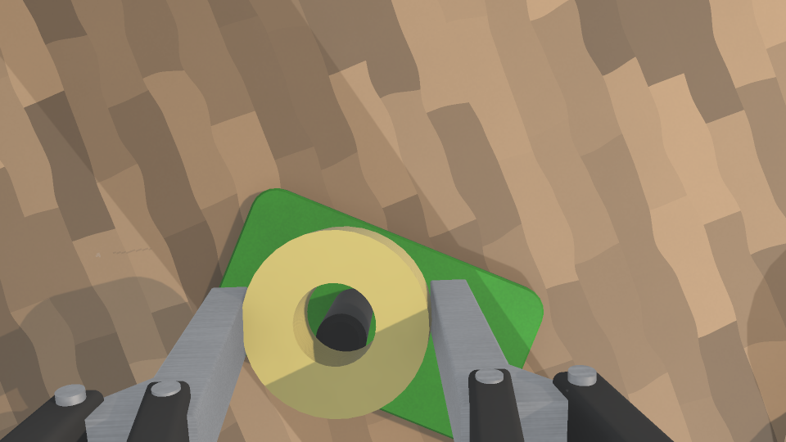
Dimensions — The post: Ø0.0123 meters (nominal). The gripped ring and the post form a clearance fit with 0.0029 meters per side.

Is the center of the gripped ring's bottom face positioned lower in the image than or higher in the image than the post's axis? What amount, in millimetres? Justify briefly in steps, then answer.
Leading end at (345, 313), post at (340, 340)
Gap along the axis ≈ 3.5 mm
Pushed straight on, it lands at (346, 311)
Its miss has a component of 29.3 px toward the top of the picture
Scale that way ≈ 4.17 px/mm
Offset = 29.3 / 4.17 = 7.0 mm
=> 7.0 mm higher
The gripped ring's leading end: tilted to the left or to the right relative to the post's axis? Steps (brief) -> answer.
Leading end at (345, 313)
10 mm back along its center line: (338, 320)
If it were straight, that would be at (342, 320)
The difference has a component of 3.8 px to the left
At about 4.52 px/mm, that's 3.8 / 4.52 = 0.8 mm
Its tail end leans asin(0.8 / 10) = 5° that way, so its leading end points to the right
=> right
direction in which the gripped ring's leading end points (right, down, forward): [0.09, -0.03, 1.00]
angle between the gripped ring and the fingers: 15°
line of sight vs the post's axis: 12°
